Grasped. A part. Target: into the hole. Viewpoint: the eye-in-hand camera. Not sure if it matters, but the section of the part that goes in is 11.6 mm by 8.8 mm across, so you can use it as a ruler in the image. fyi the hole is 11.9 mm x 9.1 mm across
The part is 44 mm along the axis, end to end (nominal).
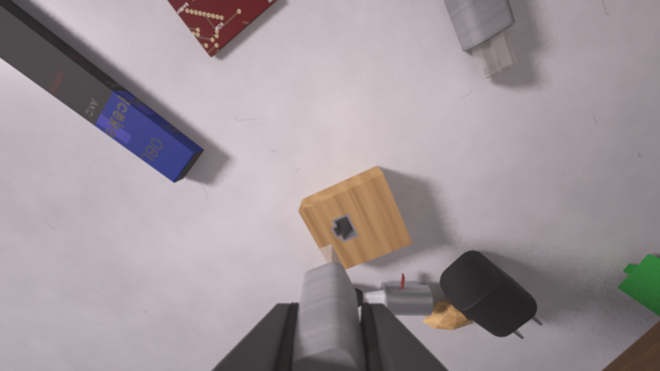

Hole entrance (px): (345, 228)
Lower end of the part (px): (330, 257)
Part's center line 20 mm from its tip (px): (330, 295)
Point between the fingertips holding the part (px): (330, 316)
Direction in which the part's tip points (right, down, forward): [0.00, -0.32, 0.95]
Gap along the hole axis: 26 mm
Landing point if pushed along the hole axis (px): (330, 227)

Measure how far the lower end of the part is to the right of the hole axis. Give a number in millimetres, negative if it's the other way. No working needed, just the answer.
-8

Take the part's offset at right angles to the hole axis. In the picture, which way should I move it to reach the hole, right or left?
right
